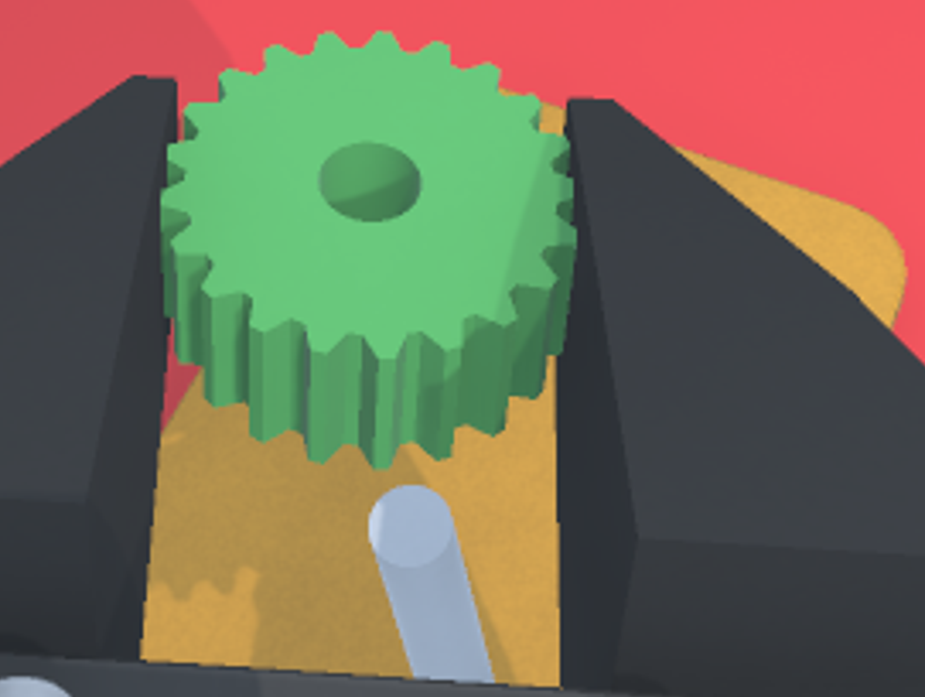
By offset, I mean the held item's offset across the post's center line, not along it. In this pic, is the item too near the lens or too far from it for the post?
Too far

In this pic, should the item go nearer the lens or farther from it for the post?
Nearer

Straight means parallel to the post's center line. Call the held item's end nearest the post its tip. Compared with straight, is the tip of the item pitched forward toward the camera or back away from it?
The tip is pitched forward toward the camera.

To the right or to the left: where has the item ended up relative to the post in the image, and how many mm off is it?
To the right, 1.5 mm

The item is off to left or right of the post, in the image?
Right

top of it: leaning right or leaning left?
right

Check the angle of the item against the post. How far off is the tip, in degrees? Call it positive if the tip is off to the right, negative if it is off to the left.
-12°

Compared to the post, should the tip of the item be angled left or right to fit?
Right.
